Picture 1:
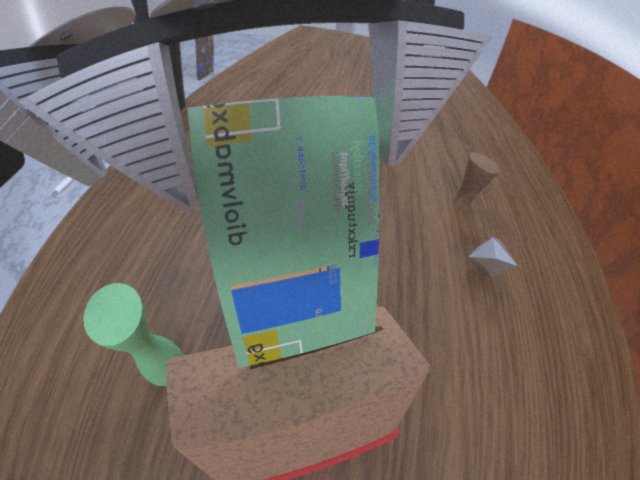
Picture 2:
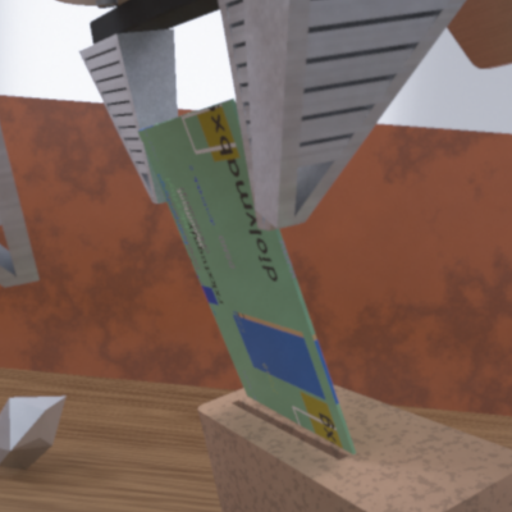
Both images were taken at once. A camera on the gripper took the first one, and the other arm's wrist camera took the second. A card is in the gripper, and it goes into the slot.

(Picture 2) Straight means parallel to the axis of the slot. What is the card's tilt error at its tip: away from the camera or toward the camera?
The tip is off by 6° away from the camera.

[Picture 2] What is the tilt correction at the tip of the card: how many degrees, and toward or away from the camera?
6° toward the camera

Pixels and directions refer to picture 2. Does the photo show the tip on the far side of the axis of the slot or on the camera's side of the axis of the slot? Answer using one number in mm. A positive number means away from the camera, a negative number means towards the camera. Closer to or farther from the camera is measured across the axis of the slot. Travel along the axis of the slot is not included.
-3.3

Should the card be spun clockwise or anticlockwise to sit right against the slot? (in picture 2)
anticlockwise

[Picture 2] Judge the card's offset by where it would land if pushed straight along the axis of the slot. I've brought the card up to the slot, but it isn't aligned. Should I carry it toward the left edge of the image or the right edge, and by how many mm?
The left edge, 3.8 mm

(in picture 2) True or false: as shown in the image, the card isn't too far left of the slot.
True

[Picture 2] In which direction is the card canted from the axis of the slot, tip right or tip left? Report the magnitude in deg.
9 degrees right

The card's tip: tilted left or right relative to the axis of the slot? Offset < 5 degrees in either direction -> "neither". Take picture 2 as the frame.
Right
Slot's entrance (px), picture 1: (320, 347)
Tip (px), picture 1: (310, 350)
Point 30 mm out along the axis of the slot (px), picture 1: (322, 290)
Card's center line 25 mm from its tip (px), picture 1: (304, 295)
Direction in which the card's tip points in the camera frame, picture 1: [0.05, 0.93, 0.38]
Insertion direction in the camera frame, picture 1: [-0.02, 0.84, 0.53]
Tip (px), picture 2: (294, 421)
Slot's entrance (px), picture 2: (281, 425)
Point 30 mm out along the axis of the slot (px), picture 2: (263, 328)
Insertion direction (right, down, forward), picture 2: [0.21, 0.92, 0.33]
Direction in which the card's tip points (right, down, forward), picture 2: [0.37, 0.84, 0.40]
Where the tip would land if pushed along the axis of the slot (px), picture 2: (295, 428)
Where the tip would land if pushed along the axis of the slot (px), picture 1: (310, 353)

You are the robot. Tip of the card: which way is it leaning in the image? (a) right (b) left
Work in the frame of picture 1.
a
